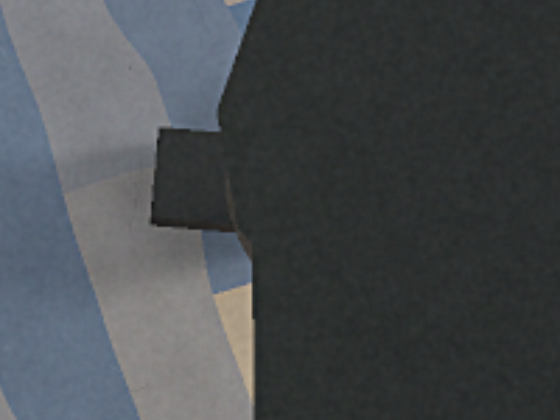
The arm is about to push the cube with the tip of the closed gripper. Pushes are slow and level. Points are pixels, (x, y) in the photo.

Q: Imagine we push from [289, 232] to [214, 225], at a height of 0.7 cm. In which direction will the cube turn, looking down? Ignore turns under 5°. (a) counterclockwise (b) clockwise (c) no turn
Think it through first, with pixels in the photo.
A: In the photo, it goes mostly left.
The center of mass is at [197, 181].
The push's line passes below the center of mass.
Pushing left, below the center of mass, turns it clockwise.
Answer: b
